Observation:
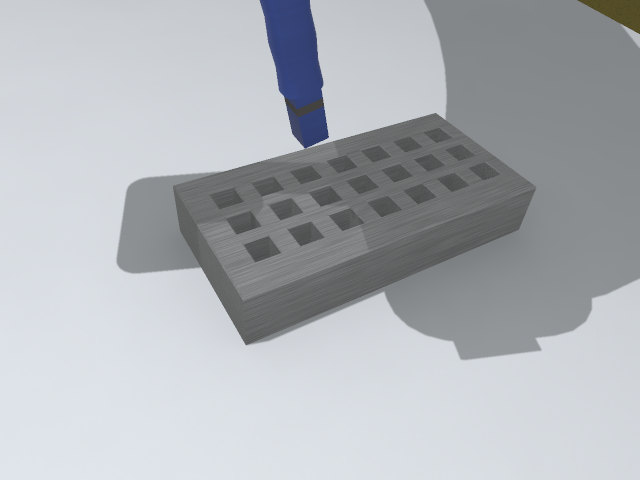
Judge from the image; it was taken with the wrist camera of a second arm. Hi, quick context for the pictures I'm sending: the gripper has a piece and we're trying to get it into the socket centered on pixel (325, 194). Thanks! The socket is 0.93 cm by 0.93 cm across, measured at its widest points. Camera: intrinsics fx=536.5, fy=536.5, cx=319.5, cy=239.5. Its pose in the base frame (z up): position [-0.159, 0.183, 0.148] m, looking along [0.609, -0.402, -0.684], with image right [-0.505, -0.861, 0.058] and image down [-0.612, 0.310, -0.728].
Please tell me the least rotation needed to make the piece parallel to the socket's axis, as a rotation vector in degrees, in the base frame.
[13, 0, 0]

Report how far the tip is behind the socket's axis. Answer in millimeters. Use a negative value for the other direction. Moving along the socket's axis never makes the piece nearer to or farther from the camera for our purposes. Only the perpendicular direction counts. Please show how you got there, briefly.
Tip at (310, 136), socket at (325, 194)
Gap along the axis ≈ 27.6 mm
Pushed straight in, it lands at (307, 201)
Its miss has a component of 7.6 px toward the viewer
Scale that way ≈ 1.69 px/mm
Offset = 7.6 / 1.69 = 4.5 mm
Answer: -4.5

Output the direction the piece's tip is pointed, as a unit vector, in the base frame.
[0.00, -0.22, -0.97]

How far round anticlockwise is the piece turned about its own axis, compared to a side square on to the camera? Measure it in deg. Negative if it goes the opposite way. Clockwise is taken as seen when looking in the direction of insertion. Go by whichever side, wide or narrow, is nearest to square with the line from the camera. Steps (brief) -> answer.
Across its tip, its midline runs from (299, 141) to (321, 131)
Square to the camera, that would run from (297, 139) to (323, 134)
So it's rolled about 21° anticlockwise
Answer: 21

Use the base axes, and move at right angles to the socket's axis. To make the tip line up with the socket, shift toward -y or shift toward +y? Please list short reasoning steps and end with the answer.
Move to the right ≈ 6.6 mm, along [-0.54, -0.84, 0.00]
Move away from the viewer ≈ 4.5 mm, along [0.84, -0.54, 0.00]
y: 6.6 × -0.84 + 4.5 × -0.54 = -8.0 mm
Answer: -y

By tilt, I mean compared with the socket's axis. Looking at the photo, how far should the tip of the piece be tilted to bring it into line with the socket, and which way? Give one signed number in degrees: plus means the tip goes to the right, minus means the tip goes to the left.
-11°

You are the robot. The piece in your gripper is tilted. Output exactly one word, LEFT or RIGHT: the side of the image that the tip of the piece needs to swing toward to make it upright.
LEFT

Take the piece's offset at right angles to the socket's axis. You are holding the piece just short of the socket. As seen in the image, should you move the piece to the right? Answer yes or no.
Yes

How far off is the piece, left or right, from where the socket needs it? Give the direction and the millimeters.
6.6 mm left

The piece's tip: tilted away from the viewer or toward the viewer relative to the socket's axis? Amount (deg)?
7° away

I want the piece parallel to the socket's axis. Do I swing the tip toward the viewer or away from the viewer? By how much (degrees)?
7° toward

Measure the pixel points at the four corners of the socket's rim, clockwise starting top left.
(308, 191), (329, 184), (342, 198), (321, 205)

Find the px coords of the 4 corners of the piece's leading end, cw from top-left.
(293, 135), (315, 125), (328, 138), (305, 148)

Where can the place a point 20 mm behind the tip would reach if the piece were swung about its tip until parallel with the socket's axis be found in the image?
(313, 80)
